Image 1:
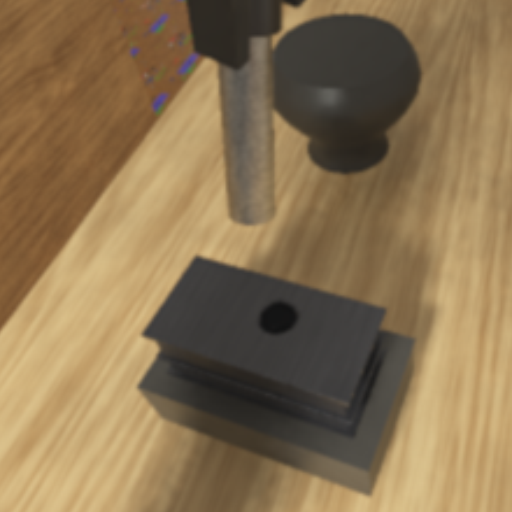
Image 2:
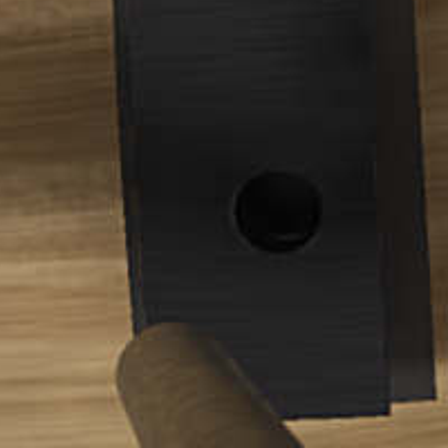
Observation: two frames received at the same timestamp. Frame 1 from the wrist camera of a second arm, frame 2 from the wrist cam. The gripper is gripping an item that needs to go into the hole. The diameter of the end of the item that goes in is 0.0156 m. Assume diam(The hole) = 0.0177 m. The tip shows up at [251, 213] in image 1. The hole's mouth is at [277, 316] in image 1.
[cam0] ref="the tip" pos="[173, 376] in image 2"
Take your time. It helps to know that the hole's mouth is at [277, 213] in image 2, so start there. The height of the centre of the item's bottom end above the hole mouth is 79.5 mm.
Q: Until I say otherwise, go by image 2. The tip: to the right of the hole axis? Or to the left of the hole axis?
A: Left
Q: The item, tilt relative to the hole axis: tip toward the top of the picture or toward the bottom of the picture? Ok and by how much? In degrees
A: Down, 1 degree
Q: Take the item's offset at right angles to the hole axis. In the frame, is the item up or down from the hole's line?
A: It's down from the line in the frame.
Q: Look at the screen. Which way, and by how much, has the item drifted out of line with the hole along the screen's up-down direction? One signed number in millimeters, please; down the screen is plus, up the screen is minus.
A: +9 mm
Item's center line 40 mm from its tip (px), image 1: [246, 92]
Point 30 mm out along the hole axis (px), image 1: [266, 277]
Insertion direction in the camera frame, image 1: [0.06, 0.60, 0.80]
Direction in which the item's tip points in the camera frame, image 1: [-0.06, 0.81, 0.58]
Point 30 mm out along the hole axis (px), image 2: [264, 242]
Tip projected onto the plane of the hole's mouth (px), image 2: [238, 255]
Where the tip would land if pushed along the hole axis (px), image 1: [287, 336]
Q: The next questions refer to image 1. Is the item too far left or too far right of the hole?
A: right
